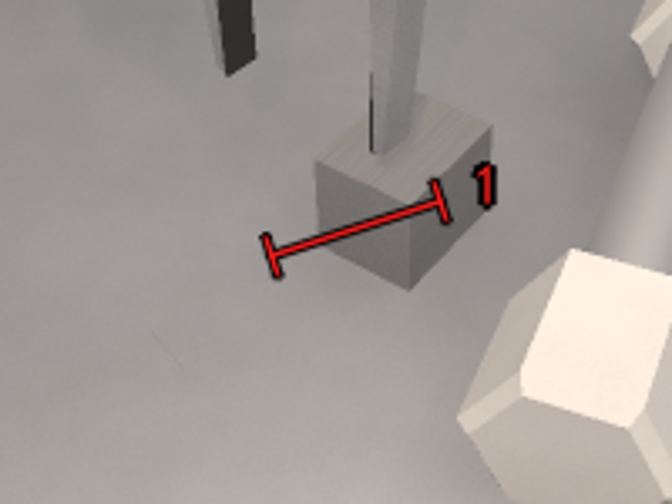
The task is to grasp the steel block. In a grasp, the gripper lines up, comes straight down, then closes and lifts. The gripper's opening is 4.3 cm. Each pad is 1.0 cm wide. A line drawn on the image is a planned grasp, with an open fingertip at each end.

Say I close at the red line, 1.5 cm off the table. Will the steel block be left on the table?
Yes.
